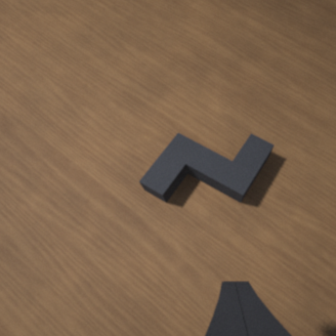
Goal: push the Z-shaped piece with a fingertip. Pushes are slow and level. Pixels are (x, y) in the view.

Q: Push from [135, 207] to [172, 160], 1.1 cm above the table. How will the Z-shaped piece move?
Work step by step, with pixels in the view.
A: In the view, it goes mostly up.
The center of mass is at [209, 167].
The push's line passes left of the center of mass.
Pushing up, left of the center of mass, turns it clockwise.
Answer: It slides, and turns clockwise by about 20° (seen from above).
